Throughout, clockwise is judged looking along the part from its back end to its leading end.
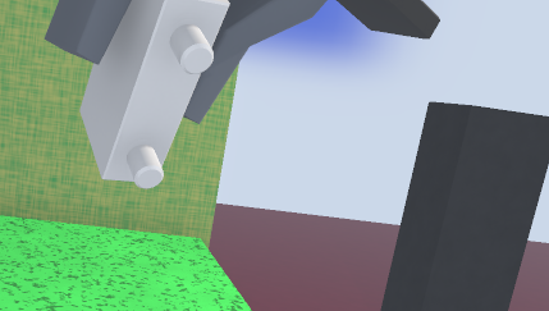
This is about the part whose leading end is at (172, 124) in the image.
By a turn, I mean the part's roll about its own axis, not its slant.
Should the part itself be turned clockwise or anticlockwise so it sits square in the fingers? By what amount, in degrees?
Anticlockwise, 21 degrees

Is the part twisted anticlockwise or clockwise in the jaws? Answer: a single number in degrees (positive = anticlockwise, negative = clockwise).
-21
